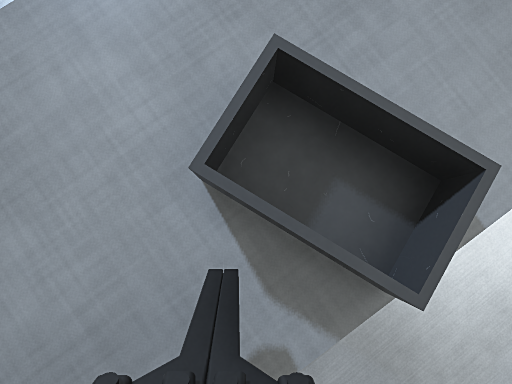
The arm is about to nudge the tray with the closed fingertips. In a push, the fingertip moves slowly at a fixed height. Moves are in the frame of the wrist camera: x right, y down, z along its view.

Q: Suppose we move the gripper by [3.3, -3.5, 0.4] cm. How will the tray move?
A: It slides along with almost no turn.
